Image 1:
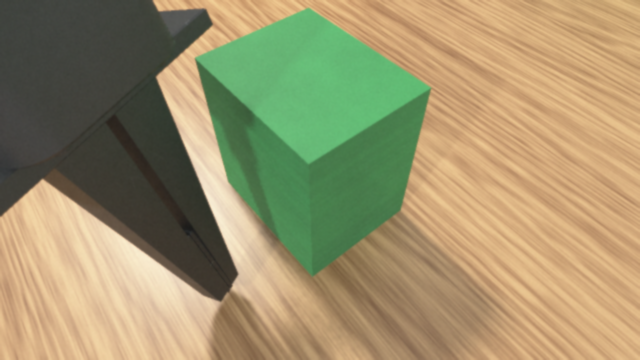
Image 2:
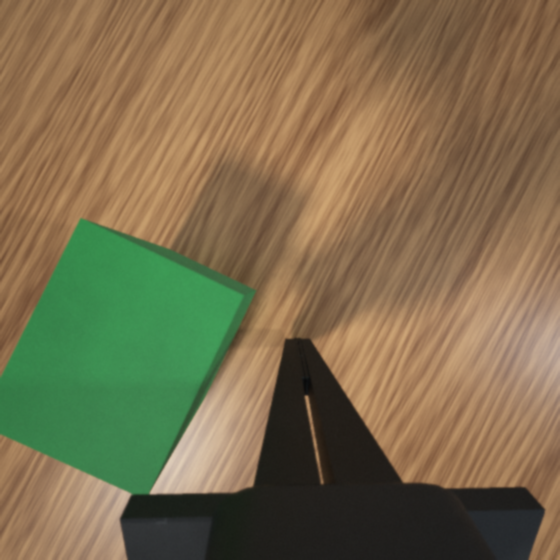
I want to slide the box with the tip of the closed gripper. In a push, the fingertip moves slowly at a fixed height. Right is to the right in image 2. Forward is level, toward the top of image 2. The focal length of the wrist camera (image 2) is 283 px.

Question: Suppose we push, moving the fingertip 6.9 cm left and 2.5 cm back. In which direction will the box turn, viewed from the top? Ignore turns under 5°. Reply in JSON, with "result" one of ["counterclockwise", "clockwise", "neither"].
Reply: {"result": "clockwise"}
